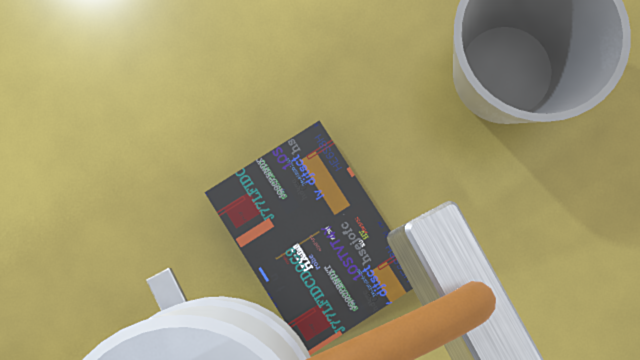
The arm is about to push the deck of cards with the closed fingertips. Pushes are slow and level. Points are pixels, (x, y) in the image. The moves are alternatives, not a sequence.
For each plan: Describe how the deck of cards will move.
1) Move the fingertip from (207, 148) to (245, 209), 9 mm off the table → It slides, and turns counterclockwise by about 10° (seen from above).
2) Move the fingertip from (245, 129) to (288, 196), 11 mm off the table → It slides along with almost no turn.
